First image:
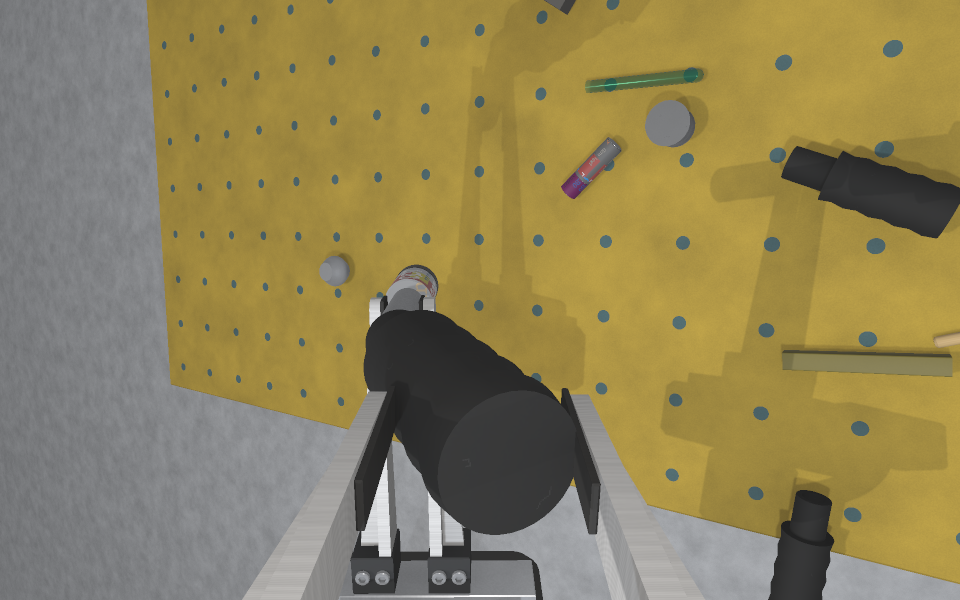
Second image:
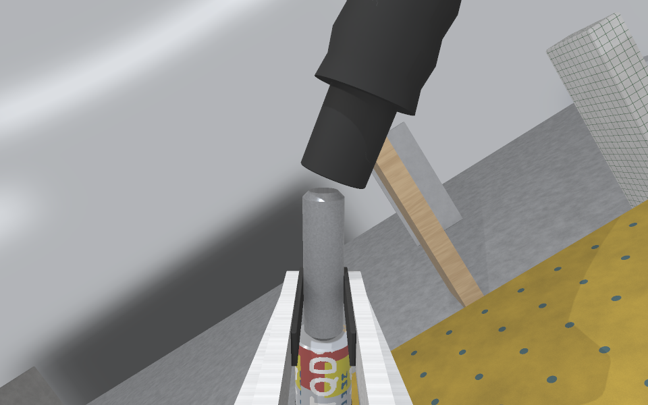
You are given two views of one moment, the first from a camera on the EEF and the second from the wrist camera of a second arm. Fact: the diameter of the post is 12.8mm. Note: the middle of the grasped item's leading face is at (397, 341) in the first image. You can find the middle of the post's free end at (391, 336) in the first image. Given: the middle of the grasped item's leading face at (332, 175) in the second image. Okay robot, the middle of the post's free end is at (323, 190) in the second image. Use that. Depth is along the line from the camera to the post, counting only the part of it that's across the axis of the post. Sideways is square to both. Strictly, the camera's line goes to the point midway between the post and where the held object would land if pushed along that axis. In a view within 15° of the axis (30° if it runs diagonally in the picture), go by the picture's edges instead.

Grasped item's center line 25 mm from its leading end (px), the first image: (418, 363)
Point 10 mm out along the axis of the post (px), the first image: (386, 346)
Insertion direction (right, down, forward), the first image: [0.00, -0.24, 0.97]
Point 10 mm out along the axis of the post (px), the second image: (323, 157)
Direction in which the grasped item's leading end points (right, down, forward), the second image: [-0.36, 0.91, 0.20]
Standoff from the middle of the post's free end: 4.4 mm
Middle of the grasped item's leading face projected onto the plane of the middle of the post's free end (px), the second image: (332, 190)
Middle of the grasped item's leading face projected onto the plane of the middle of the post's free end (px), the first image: (399, 336)

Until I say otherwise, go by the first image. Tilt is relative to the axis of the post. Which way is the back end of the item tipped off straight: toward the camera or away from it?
The back end is tipped toward the camera.

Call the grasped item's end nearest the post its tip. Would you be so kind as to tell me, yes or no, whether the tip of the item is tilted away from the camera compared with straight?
Yes

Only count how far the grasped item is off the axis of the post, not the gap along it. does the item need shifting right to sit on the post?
no

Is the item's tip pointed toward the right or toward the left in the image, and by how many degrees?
Toward the left, 18°

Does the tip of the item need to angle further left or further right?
Further right

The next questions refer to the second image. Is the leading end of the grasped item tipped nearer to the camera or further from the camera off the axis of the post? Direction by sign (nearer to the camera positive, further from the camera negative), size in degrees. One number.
1

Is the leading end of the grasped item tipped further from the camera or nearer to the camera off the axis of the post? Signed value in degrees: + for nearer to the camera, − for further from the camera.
1
